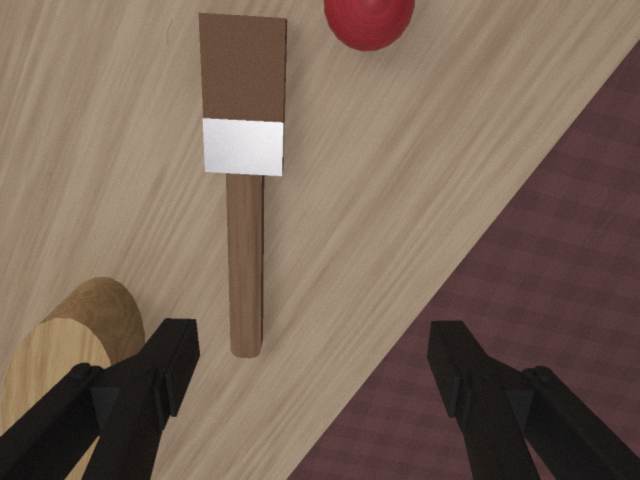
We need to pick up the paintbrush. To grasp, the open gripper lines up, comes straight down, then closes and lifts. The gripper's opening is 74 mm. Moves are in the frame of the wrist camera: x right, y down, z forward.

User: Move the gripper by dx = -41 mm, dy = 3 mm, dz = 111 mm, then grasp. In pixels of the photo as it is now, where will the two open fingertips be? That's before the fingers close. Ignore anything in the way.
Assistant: [180, 299] and [309, 300]

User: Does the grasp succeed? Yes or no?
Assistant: Yes

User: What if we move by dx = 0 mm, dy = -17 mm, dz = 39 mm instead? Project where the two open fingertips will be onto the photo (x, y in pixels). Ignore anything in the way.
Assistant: [224, 273] and [405, 275]

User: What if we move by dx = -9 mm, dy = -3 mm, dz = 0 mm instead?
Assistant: [171, 328] and [401, 329]

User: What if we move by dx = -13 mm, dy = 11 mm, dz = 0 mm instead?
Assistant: [159, 372] and [389, 374]

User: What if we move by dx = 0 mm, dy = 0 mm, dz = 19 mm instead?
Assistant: [213, 325] and [415, 326]

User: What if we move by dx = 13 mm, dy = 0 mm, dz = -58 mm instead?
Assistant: [183, 402] and [571, 404]

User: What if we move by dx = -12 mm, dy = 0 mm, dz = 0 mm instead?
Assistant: [159, 335] and [390, 337]

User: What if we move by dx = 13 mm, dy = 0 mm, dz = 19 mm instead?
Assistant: [249, 325] and [452, 327]
